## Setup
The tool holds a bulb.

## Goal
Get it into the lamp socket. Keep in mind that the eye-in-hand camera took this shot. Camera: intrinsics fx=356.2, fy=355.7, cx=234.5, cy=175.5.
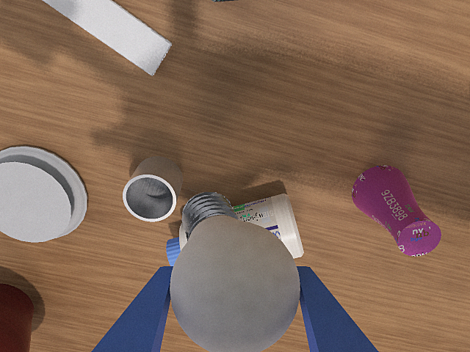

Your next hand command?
Swing the bulb's tail end 14 degrees left and 6 degrees to the far side, pivoting on its leading end. Shift the bulb 31 mm left and 18 mm to the far side. Then guide it straight in.
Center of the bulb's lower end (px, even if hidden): (206, 213)
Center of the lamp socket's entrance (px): (149, 198)
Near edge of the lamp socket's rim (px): (155, 178)
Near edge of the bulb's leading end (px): (213, 192)
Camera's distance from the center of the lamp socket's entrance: 21.4 cm
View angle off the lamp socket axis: 31 degrees
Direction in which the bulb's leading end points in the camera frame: [-0.26, -0.38, 0.89]
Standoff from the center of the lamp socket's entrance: 28 mm
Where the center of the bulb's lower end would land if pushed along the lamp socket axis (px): (210, 188)
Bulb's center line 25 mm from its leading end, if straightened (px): (202, 241)
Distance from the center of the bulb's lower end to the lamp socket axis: 36 mm
